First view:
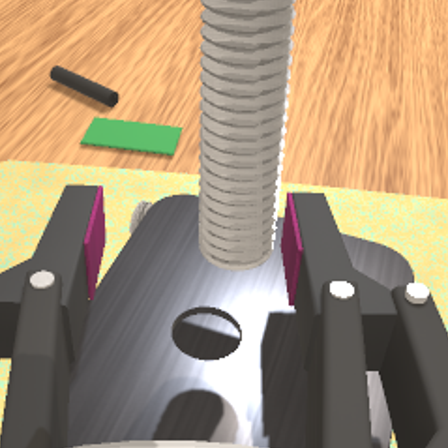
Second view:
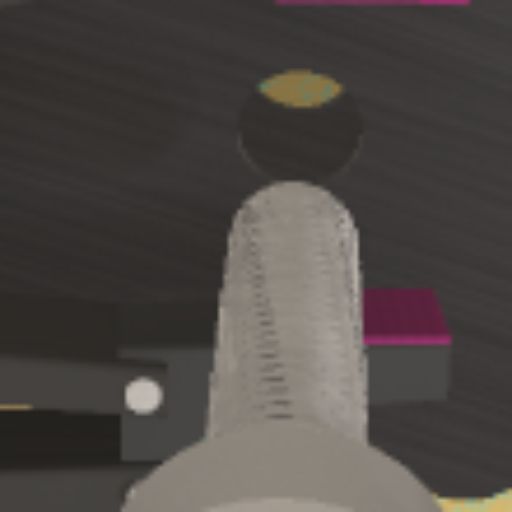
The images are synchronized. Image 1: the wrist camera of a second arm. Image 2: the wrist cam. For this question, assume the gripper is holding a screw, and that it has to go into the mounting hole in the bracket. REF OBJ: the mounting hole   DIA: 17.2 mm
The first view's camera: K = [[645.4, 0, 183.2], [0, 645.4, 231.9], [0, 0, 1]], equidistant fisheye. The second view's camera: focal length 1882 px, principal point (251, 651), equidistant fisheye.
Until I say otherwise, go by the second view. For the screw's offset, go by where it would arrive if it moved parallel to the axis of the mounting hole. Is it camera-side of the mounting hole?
No.
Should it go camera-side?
Yes.
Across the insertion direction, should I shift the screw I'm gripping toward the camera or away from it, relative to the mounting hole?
I should shift it toward the camera.
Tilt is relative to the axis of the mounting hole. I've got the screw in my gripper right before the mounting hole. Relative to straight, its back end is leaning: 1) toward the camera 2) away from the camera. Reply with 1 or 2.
1
